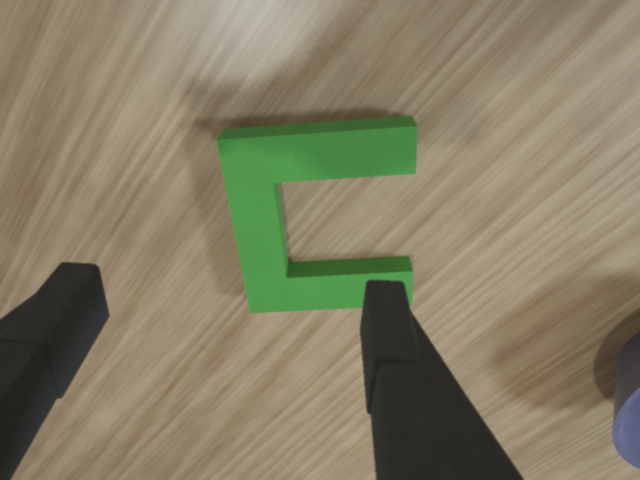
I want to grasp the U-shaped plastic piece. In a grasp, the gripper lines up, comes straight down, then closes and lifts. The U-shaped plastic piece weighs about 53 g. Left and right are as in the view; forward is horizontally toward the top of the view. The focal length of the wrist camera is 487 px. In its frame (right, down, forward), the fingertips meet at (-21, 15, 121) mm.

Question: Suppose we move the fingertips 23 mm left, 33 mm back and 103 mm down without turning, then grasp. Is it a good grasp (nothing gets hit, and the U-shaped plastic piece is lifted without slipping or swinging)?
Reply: Yes.

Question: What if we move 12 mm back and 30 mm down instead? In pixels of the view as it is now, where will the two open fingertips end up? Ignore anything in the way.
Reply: (151, 264) and (354, 275)

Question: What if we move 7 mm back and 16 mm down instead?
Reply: (133, 277) and (357, 290)
